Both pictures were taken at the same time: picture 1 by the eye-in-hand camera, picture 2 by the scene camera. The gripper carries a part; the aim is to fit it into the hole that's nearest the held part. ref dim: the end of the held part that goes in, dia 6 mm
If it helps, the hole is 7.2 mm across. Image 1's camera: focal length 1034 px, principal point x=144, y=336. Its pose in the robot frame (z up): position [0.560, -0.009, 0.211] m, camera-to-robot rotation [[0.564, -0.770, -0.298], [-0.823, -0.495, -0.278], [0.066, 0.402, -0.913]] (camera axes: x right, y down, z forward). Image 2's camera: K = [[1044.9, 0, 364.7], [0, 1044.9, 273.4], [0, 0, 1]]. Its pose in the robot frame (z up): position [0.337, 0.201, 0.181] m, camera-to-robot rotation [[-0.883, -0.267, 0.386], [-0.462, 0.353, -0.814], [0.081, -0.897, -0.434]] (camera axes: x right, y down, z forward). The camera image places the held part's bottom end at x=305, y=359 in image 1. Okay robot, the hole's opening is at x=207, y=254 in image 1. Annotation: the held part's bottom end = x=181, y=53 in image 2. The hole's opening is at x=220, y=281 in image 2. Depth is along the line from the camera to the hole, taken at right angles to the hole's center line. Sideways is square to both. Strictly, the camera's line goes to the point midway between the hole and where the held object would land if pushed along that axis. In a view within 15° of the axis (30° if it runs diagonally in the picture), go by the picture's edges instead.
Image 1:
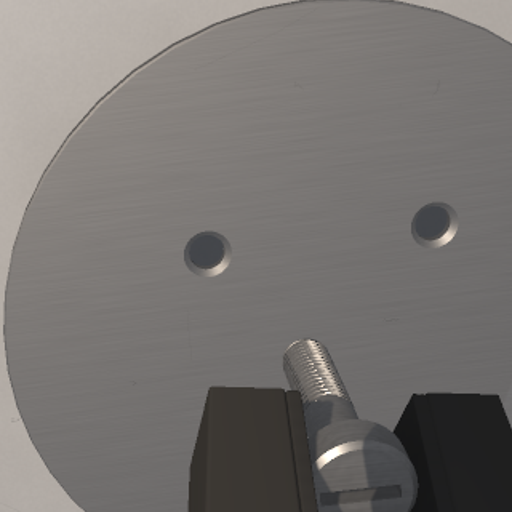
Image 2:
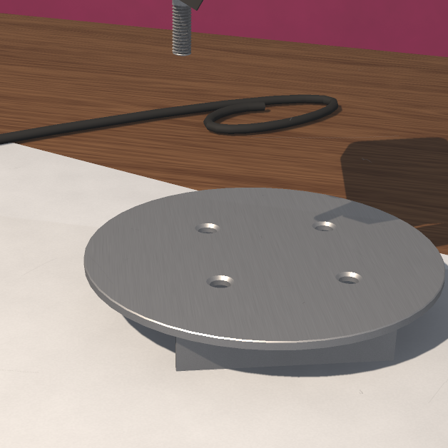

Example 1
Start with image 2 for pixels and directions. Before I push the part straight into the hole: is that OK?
Not yet. Tilt the part's back end 2.1 degrees further from the camera, pivoting on its tip. Shift the part 13.5 mm to the right and 2.3 mm nearer to the camera. Then push it straight in.
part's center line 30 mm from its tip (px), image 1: x=358, y=489
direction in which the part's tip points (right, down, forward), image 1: [-0.03, -0.40, 0.92]
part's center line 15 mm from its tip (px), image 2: x=181, y=5
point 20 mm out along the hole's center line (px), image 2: x=221, y=228
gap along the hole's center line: 78.2 mm
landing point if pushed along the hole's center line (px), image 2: x=180, y=278
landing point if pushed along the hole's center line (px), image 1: x=220, y=187
